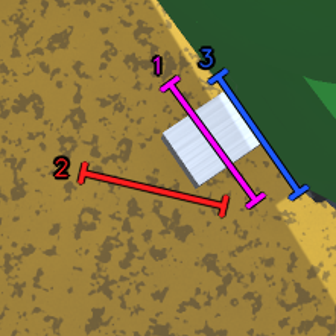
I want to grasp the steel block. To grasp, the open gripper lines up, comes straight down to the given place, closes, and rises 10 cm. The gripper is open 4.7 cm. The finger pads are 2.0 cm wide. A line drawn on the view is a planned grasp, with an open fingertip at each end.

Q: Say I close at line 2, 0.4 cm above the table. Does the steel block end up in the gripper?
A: No
